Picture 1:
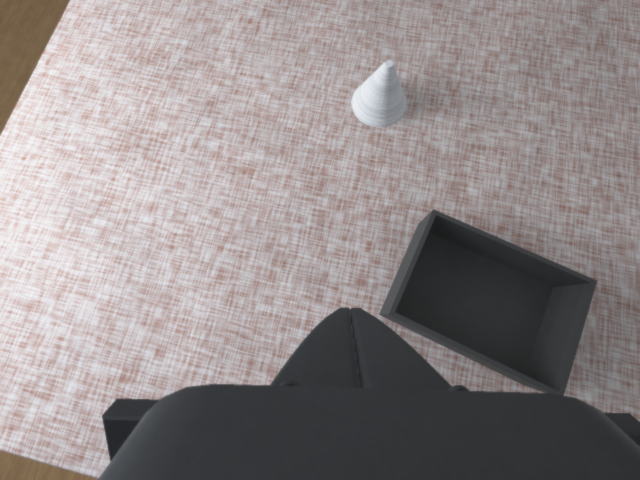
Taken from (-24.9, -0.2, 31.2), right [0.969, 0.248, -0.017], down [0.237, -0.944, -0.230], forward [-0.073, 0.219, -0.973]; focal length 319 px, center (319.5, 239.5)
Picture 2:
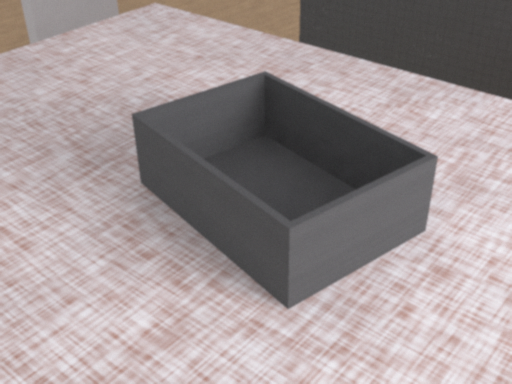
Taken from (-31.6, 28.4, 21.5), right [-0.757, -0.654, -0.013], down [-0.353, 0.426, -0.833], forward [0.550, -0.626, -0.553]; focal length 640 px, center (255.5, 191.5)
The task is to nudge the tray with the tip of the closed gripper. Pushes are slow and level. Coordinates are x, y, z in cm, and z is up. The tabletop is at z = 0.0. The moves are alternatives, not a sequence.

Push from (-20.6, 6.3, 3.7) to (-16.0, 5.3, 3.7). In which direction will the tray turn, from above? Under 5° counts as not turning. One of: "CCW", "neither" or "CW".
neither

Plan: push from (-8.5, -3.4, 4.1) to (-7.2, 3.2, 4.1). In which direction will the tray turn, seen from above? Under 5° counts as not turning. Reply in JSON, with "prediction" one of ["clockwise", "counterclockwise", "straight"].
{"prediction": "counterclockwise"}

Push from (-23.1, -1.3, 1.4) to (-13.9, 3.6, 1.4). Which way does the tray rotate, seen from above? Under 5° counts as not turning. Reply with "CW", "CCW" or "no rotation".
CW
